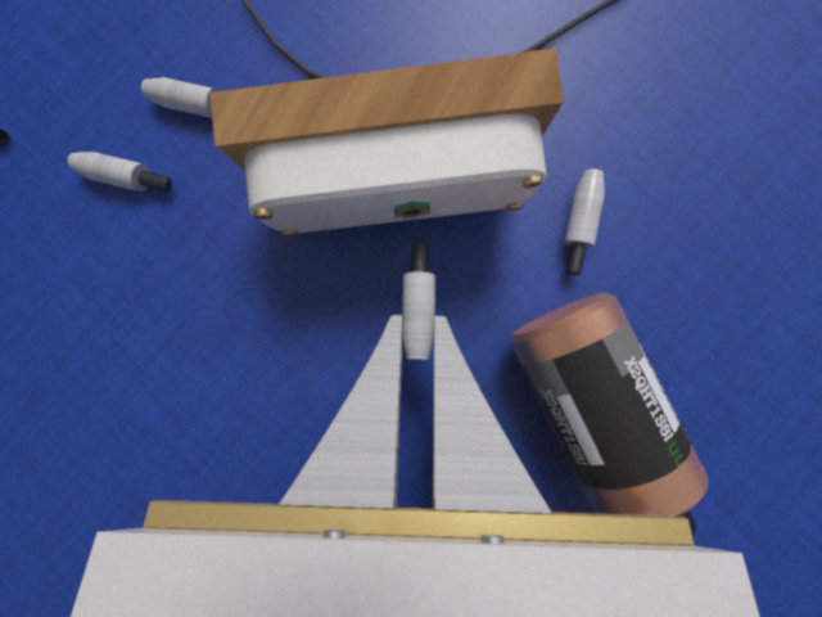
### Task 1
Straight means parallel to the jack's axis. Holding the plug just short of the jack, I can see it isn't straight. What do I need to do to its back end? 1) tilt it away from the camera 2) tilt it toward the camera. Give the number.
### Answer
1
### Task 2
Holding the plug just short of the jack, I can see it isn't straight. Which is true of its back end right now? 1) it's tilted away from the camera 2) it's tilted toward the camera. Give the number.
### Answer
2
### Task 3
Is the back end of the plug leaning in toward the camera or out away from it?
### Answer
toward
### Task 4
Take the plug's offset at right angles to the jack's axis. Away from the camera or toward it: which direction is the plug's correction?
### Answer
Toward the camera.
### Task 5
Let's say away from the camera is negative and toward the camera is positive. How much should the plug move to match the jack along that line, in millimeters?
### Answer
+7.7 mm
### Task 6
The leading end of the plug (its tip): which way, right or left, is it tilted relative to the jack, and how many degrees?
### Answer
Right, 7°
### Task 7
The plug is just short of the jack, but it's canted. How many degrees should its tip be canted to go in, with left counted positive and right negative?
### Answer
+7°
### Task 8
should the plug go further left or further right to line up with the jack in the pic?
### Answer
further left
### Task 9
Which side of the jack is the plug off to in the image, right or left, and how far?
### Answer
Right, 1.3 mm
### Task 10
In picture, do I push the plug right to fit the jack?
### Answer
No
